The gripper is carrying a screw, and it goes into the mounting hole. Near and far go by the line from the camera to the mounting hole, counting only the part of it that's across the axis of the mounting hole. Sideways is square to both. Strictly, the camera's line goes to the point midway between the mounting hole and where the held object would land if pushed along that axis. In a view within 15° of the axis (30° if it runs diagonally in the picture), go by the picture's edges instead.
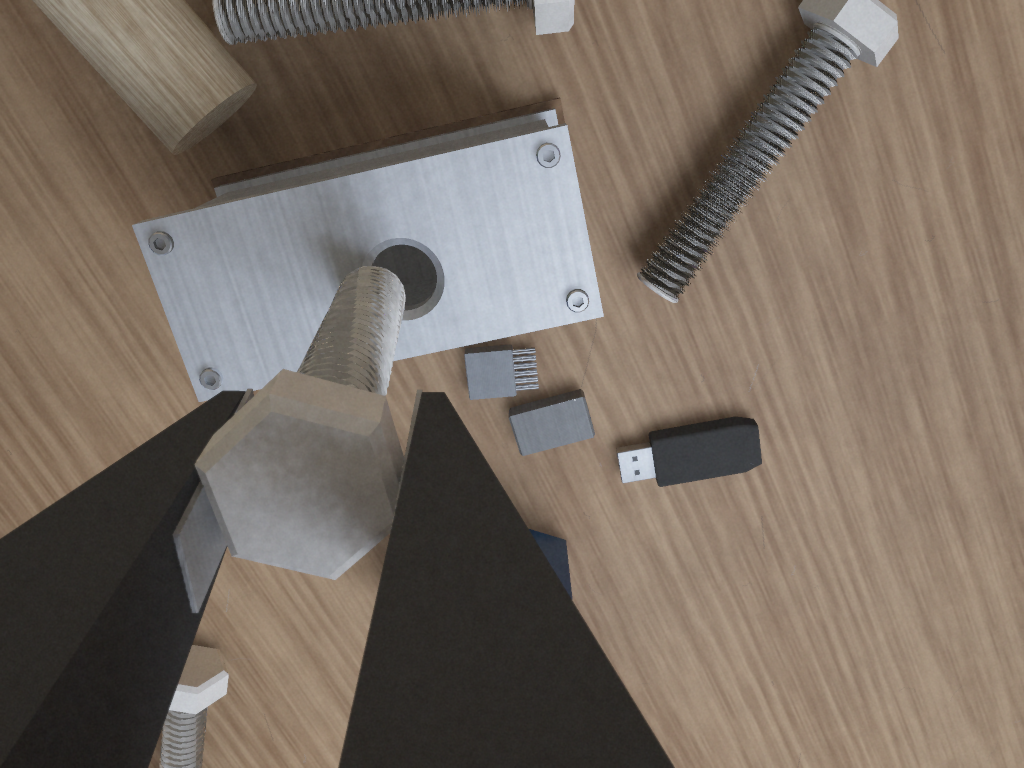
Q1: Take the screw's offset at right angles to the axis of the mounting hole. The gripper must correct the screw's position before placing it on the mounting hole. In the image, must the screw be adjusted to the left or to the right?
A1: To the right

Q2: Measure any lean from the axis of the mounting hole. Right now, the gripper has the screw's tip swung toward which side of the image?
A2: Left

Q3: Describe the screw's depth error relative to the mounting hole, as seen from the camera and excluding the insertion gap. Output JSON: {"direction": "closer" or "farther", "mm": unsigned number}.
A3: {"direction": "farther", "mm": 5}

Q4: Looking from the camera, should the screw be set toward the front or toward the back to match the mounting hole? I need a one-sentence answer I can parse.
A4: It should be set toward the front.

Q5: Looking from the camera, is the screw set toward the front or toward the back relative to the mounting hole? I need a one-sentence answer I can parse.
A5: It is set toward the back.
